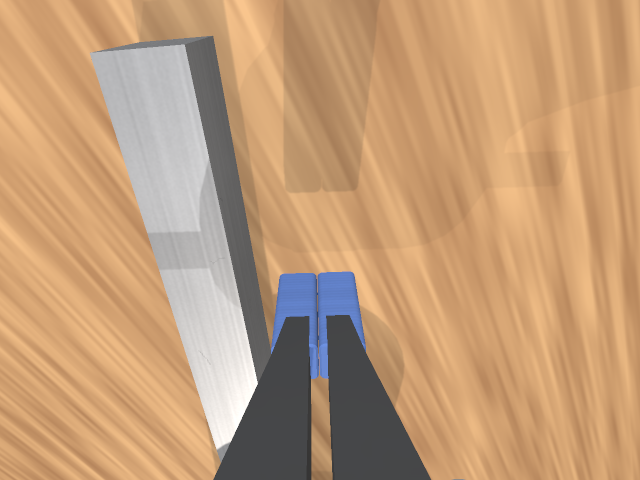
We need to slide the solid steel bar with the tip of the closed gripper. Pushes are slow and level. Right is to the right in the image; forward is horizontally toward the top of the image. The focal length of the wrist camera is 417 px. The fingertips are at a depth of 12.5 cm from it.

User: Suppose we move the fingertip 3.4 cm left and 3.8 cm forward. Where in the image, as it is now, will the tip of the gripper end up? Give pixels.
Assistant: [182, 167]

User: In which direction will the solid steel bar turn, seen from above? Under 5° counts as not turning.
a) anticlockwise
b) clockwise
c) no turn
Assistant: a

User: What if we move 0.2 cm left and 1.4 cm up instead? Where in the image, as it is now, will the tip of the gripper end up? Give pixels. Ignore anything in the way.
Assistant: [309, 317]

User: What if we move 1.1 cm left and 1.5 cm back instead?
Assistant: [283, 325]

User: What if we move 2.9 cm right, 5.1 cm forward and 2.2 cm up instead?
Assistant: [463, 140]

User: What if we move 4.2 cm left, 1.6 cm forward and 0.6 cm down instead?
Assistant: [172, 233]

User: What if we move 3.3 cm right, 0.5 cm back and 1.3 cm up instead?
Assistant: [435, 329]

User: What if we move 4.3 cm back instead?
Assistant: [317, 388]
